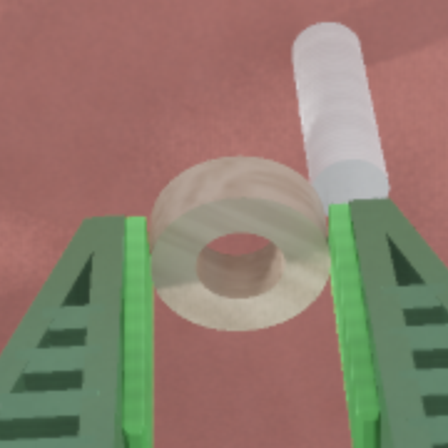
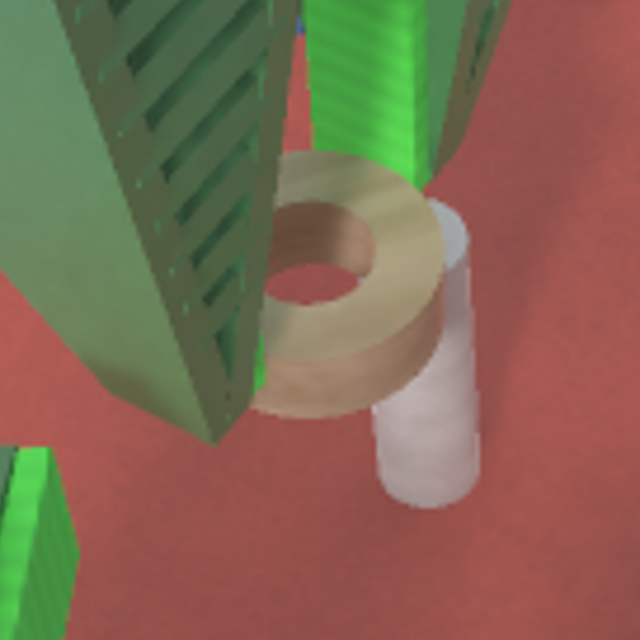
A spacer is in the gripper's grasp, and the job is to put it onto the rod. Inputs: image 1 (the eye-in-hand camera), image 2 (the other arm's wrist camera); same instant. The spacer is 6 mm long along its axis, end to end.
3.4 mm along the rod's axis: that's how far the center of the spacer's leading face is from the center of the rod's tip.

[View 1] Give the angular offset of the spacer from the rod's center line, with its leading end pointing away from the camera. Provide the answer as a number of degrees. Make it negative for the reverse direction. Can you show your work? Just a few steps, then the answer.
If it were straight, the spacer would be seen about 38° from end-on
It's seen about 41° from end-on
Its tail end leans 41 - 38 = 3° away from the camera, so its leading end points towards the camera
Final answer: -3

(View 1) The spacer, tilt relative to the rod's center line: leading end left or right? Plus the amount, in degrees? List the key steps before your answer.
Leading end at (237, 222)
10 mm back along its center line: (242, 304)
If it were straight, that would be at (243, 300)
The difference has a component of 1.4 px left
At about 12.58 px/mm, that's 1.4 / 12.58 = 0.1 mm
Its tail end leans asin(0.1 / 10) = 1° that way, so its leading end points right
Final answer: 1° right
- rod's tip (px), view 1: (350, 190)
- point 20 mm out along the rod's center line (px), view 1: (378, 349)
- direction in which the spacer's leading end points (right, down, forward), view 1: [0.01, -0.64, 0.77]
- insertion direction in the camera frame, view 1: [0.00, -0.60, 0.80]
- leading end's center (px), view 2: (313, 314)
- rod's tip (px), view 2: (411, 239)
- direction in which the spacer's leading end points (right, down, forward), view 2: [-0.01, 0.60, 0.80]
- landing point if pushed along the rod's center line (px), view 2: (318, 352)
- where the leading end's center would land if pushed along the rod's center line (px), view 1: (235, 198)

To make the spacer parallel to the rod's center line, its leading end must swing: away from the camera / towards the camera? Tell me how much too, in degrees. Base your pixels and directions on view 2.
2° towards

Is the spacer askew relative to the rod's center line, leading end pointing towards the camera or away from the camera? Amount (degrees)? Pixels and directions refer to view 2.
2° away
